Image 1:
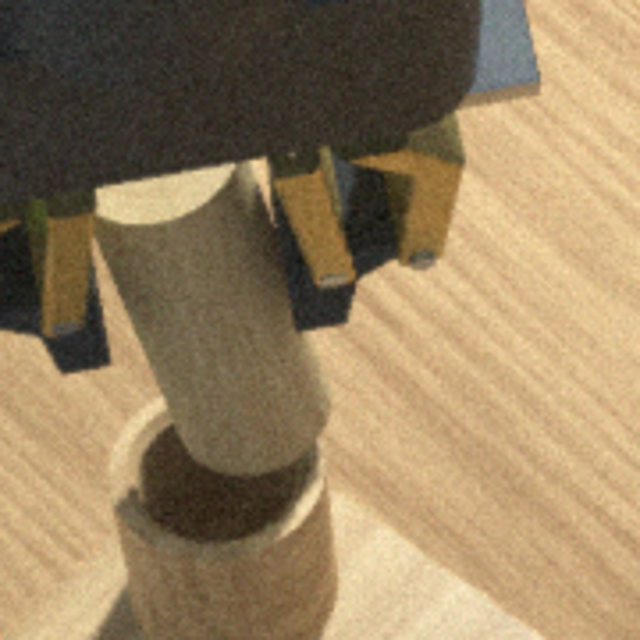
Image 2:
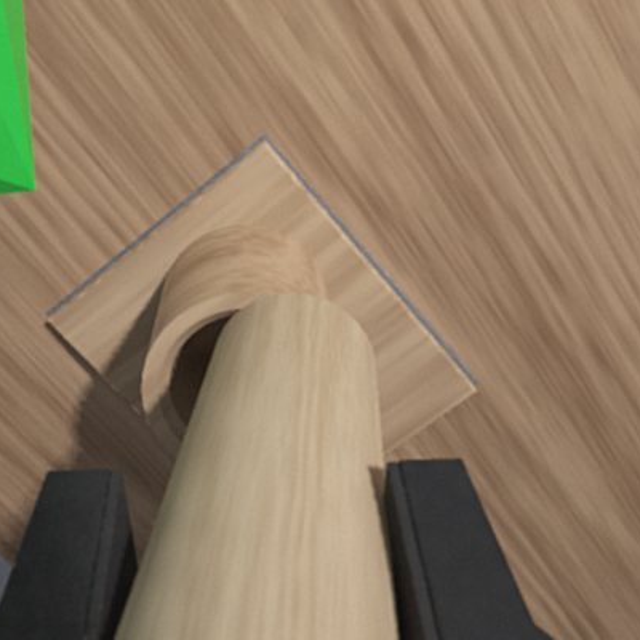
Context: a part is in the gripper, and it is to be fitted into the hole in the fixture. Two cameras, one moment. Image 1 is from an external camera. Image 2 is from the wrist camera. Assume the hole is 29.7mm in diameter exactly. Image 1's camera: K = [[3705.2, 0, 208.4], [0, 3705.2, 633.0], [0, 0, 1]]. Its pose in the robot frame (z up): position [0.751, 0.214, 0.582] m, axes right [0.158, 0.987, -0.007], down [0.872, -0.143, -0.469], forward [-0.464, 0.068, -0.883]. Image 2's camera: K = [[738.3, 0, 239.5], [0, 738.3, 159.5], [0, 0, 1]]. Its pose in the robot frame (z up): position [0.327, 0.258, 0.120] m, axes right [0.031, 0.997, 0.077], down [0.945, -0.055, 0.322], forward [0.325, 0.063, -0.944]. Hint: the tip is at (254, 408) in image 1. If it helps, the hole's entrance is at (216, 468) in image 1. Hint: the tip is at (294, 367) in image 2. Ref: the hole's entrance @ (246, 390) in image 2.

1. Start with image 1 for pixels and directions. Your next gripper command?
Swing the part's back end 8 deg right, pivoting on its tip. Shift the part 8.4 mm left and 8.0 mm towards the camera. Then slide it straight in.
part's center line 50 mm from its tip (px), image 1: (190, 245)
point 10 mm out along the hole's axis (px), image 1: (211, 436)
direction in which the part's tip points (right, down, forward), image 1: [0.23, 0.50, 0.83]
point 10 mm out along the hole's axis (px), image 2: (247, 421)
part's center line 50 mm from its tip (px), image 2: (265, 592)
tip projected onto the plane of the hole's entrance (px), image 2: (291, 352)
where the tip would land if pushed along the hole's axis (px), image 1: (257, 426)
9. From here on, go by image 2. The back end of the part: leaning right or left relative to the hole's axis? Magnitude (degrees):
left, 8 deg
